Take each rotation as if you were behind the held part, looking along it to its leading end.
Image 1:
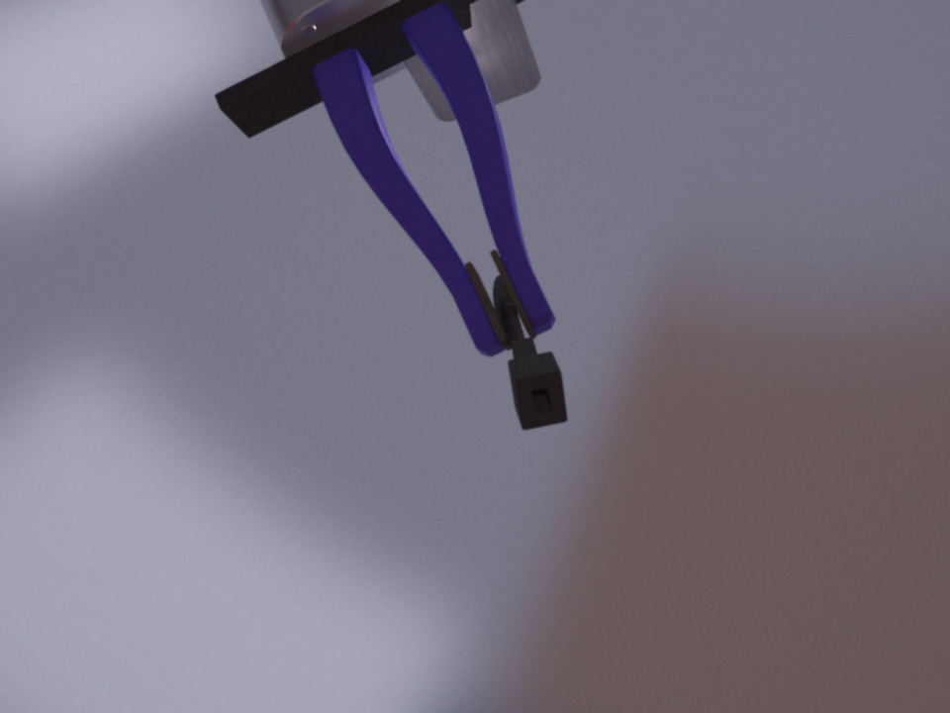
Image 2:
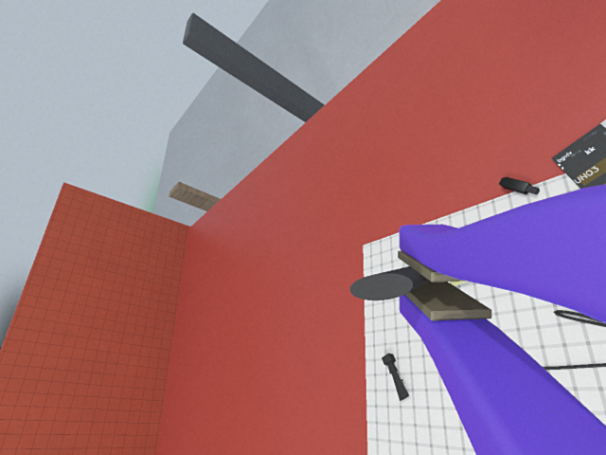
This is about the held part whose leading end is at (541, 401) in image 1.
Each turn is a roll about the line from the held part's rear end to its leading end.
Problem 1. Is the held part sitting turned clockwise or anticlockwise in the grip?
anticlockwise

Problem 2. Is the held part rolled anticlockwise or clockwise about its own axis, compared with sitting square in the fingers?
anticlockwise
